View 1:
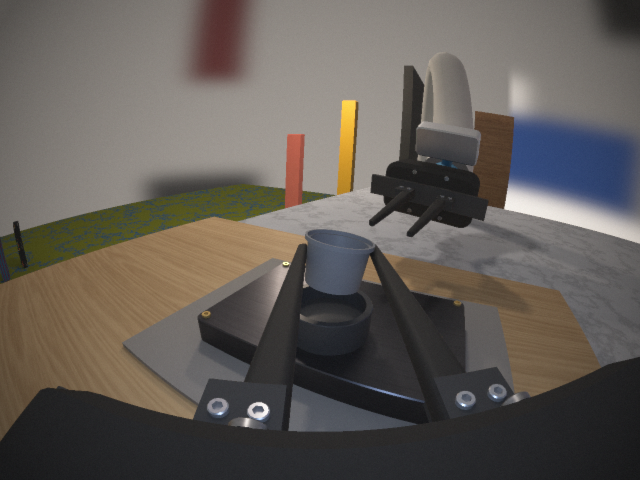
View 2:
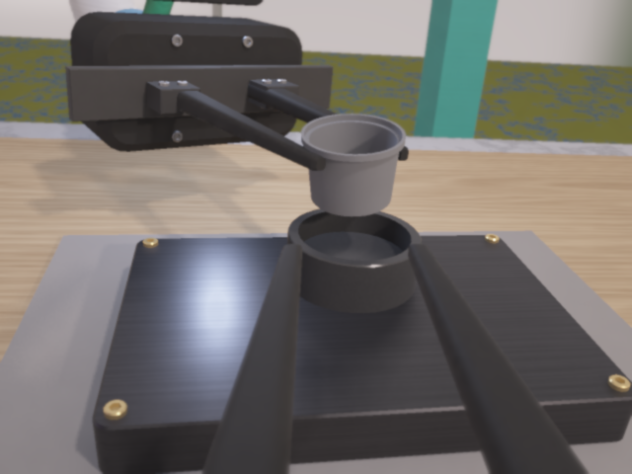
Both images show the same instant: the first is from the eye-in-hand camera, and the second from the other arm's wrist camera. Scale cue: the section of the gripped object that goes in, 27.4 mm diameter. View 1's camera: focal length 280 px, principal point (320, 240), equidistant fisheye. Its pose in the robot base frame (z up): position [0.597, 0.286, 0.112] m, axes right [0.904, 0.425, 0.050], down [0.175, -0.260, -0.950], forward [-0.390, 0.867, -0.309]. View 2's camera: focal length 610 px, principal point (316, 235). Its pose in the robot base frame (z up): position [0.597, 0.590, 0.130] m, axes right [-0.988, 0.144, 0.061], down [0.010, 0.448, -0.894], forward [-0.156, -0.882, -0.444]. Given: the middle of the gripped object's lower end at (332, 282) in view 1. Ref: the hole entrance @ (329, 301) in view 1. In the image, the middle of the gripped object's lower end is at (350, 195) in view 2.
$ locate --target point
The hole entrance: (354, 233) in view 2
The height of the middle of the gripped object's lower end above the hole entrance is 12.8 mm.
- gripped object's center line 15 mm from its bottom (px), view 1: (337, 253)
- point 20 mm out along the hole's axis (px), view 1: (331, 266)
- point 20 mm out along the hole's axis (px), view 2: (360, 179)
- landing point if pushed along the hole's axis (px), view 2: (347, 229)
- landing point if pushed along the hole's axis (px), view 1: (330, 304)
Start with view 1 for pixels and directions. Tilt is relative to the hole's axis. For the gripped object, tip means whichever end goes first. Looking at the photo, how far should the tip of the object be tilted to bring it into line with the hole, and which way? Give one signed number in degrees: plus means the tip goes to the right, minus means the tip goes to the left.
6.0°
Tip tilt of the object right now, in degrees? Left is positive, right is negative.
+6.0°
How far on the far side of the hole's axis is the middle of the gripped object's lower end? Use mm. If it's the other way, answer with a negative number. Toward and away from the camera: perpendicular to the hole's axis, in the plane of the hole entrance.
-3.3
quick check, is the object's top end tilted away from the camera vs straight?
yes
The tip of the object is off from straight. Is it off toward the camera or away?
toward
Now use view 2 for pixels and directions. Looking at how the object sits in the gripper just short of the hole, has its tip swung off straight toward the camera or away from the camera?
Its tip has swung 6.6° away from the camera.
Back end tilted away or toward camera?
toward
